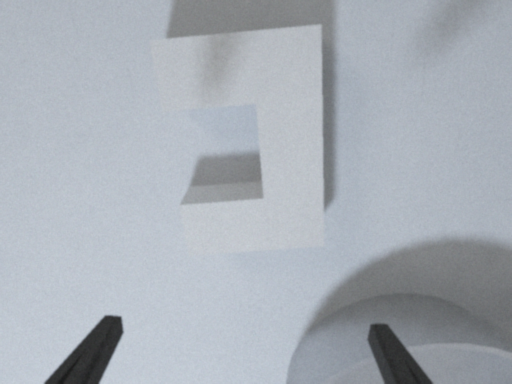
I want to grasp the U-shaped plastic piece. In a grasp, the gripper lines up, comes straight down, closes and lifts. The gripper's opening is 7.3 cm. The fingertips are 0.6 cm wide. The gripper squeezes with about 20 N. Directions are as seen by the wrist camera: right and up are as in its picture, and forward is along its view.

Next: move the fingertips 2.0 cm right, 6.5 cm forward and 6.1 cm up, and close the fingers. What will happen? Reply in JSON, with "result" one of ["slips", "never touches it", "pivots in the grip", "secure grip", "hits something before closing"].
{"result": "secure grip"}

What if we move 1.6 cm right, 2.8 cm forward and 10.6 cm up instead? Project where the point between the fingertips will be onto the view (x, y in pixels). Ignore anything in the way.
(290, 18)
